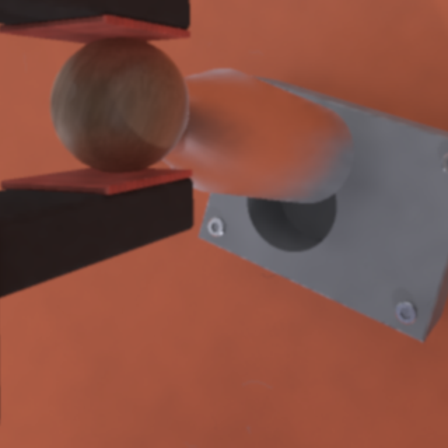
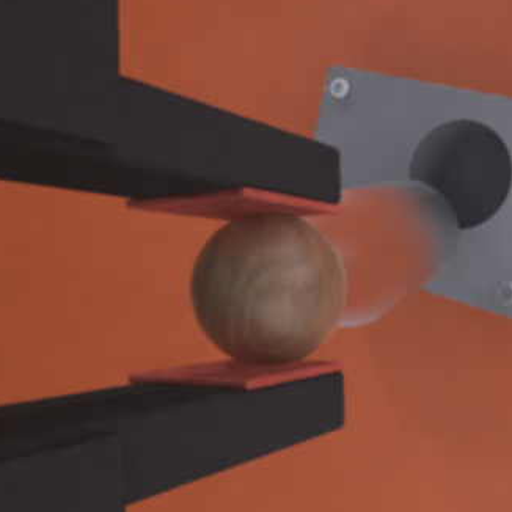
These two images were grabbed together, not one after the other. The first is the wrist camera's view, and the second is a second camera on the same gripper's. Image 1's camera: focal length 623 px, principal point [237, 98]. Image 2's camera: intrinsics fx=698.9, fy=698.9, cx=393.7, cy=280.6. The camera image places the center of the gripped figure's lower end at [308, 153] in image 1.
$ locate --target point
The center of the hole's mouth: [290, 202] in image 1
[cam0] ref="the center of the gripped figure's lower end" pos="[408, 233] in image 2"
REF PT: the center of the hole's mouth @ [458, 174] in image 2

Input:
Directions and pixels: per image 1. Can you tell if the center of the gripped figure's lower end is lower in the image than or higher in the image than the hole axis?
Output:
higher
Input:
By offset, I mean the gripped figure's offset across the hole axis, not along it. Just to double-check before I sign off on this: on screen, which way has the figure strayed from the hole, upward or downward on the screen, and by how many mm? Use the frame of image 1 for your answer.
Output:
Upward, 11.4 mm
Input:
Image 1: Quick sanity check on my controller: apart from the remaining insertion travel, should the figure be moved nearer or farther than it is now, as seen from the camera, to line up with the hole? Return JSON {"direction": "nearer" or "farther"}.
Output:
{"direction": "farther"}
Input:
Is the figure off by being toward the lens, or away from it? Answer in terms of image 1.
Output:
Toward the lens, 11.8 mm.
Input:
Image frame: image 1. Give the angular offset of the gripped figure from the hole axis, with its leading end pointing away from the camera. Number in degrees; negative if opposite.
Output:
-3.8
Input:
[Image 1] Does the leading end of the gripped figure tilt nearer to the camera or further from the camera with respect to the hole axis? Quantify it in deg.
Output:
3.8° nearer
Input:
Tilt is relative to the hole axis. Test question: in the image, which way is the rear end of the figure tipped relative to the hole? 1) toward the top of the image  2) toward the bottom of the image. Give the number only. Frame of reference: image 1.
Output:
1
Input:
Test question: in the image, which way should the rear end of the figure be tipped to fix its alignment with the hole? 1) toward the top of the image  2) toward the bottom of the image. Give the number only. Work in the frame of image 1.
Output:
2
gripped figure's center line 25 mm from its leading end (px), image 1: [254, 139]
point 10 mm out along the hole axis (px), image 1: [274, 206]
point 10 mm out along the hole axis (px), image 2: [443, 170]
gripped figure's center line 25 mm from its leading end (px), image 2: [369, 248]
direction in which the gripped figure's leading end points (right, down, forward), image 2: [0.32, -0.18, 0.93]
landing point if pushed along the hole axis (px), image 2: [424, 234]
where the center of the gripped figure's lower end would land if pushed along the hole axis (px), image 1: [322, 152]
